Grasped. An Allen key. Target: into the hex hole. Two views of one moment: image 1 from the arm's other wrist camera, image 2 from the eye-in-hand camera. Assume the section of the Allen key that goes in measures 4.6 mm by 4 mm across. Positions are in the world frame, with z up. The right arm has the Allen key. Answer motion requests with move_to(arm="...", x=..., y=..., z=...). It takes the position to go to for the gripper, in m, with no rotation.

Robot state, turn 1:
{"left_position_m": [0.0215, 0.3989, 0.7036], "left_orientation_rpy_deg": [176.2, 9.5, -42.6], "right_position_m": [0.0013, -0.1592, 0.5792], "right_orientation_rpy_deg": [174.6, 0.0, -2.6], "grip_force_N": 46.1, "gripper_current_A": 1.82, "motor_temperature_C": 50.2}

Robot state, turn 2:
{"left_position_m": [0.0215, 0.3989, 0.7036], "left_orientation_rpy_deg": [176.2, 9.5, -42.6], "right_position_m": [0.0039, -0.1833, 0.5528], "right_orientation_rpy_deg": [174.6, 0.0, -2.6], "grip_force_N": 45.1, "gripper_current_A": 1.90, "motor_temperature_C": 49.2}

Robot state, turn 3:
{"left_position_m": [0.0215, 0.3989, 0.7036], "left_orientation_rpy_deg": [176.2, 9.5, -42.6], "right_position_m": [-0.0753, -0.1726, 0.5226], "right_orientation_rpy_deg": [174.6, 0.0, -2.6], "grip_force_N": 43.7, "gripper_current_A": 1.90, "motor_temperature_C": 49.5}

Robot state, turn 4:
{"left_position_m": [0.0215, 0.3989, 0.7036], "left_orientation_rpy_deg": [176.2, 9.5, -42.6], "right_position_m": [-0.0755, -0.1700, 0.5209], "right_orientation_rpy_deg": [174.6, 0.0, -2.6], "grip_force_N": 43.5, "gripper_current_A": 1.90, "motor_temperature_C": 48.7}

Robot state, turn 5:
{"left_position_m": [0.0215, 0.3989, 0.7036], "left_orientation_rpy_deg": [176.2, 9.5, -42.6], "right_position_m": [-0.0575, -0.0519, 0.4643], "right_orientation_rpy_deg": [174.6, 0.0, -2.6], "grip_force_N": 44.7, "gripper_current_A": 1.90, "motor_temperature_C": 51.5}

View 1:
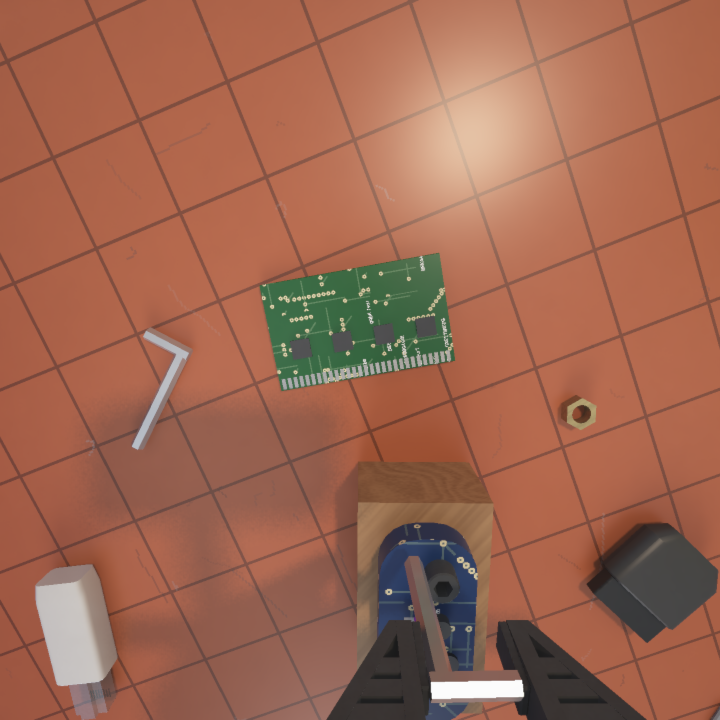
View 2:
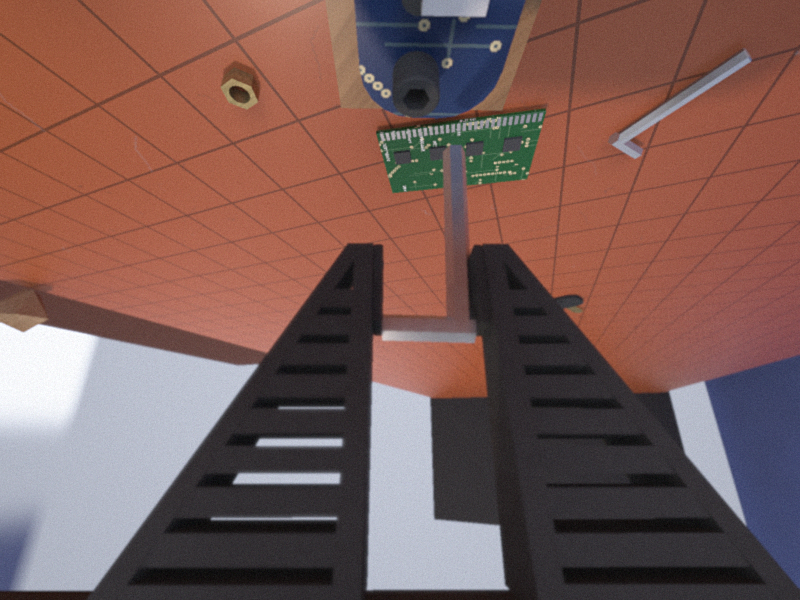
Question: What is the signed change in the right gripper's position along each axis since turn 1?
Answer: [-0.0588, 0.1073, -0.1149]

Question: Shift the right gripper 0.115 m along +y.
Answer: move_to(arm="right", x=-0.0575, y=0.0631, z=0.4643)

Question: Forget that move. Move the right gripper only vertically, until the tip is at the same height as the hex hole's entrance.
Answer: move_to(arm="right", x=-0.0575, y=-0.0519, z=0.4613)
